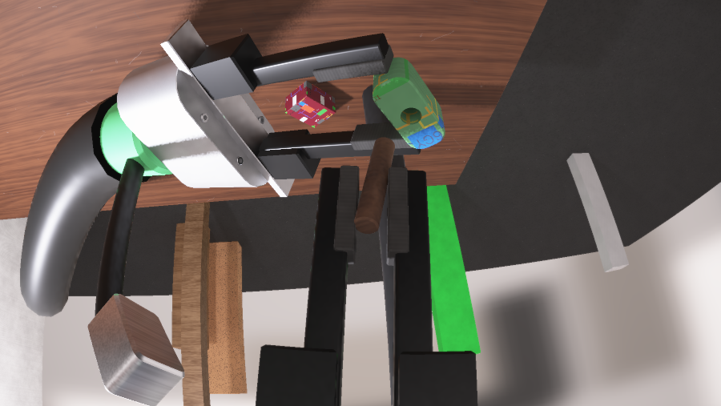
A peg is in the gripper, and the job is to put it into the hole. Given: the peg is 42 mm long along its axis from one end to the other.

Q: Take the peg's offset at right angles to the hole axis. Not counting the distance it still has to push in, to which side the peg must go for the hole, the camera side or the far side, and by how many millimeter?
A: To the camera side, 4 mm.
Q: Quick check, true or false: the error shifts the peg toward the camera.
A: False
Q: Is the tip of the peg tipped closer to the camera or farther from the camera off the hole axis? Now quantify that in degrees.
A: 4° farther
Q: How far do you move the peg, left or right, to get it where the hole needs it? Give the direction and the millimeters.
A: 11 mm right
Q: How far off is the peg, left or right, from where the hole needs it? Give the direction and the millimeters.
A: 11 mm left
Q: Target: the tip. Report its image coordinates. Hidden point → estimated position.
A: (384, 144)
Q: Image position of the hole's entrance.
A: (411, 116)
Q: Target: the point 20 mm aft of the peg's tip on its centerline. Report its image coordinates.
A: (376, 179)
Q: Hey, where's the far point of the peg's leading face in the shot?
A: (385, 151)
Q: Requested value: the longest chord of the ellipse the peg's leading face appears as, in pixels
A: 18
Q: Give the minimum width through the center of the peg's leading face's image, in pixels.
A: 14
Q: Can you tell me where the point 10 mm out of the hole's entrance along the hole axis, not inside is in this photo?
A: (412, 131)
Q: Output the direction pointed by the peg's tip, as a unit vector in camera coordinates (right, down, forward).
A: [0.16, -0.71, 0.68]
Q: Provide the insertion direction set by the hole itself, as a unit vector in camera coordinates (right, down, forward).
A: [0.02, -0.76, 0.65]
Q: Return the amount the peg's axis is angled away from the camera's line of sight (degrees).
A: 38
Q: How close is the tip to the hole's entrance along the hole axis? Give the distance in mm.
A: 12 mm
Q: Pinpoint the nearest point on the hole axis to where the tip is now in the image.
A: (412, 135)
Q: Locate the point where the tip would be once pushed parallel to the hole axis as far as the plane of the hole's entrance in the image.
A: (384, 125)
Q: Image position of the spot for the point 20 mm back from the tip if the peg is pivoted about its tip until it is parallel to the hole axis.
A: (384, 181)
